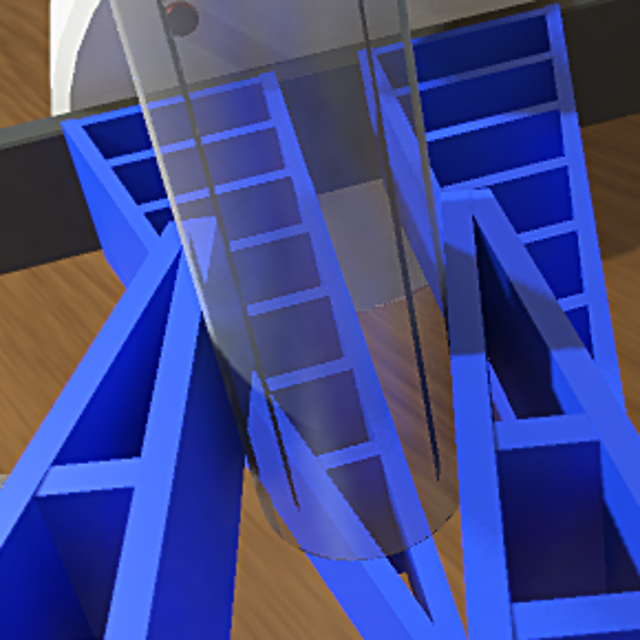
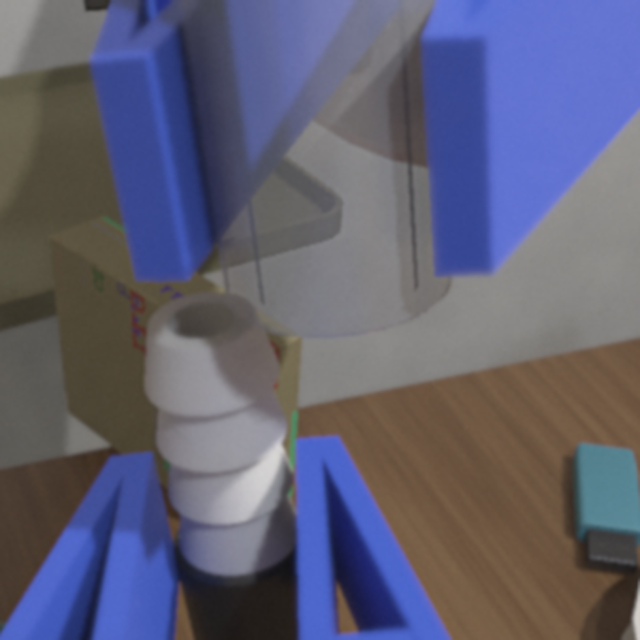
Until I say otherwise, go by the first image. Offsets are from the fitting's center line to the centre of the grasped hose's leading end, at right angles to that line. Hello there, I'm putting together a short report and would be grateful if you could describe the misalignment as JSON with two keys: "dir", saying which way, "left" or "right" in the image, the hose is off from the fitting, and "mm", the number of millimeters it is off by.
{"dir": "left", "mm": 11.4}

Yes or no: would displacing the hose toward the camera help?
Yes

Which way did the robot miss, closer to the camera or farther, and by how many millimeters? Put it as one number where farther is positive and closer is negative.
+3.5 mm

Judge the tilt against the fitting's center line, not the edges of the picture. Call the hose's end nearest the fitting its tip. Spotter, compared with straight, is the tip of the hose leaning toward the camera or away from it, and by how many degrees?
Away from the camera, 5°

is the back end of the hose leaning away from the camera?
no
